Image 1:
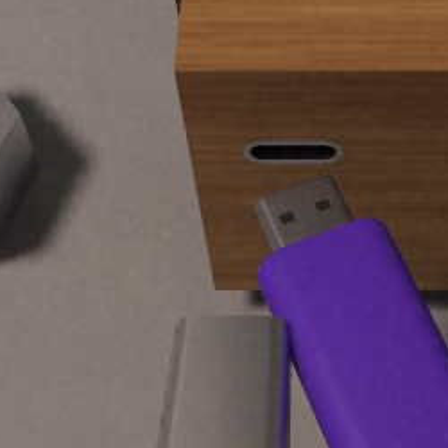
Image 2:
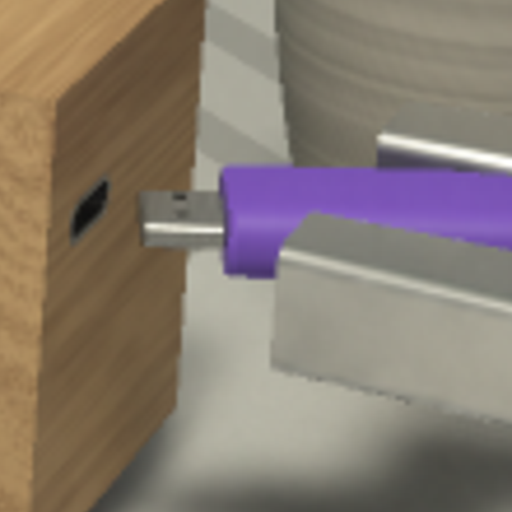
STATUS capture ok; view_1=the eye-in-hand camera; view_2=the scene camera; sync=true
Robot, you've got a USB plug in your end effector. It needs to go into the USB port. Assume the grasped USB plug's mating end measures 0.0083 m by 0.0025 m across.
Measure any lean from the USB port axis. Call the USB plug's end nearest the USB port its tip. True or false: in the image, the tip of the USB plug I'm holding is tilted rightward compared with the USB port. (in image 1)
False
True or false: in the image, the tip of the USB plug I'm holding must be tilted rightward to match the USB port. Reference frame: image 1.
True
